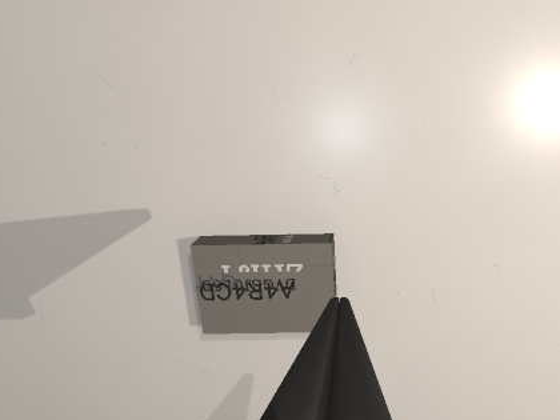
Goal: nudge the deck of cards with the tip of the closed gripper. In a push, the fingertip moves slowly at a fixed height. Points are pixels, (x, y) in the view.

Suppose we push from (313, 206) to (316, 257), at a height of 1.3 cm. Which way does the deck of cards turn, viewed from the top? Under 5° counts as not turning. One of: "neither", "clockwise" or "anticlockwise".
clockwise
